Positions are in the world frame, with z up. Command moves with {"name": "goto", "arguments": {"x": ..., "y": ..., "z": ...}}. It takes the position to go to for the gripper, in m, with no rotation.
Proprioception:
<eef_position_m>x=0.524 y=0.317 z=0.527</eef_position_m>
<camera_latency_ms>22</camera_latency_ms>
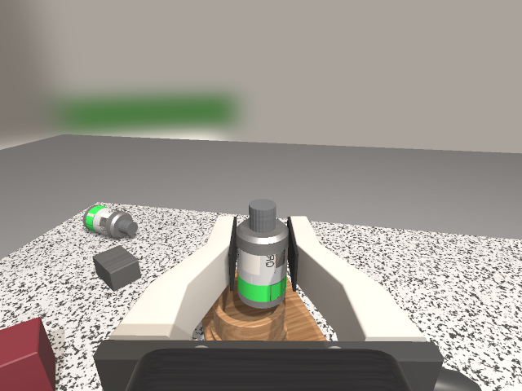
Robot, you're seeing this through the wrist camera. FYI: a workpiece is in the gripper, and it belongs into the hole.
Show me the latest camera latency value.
22 ms
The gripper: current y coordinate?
0.317 m
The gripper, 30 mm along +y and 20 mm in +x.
{"name": "goto", "arguments": {"x": 0.544, "y": 0.347, "z": 0.527}}
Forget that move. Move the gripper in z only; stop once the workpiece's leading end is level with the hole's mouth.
{"name": "goto", "arguments": {"x": 0.524, "y": 0.317, "z": 0.524}}
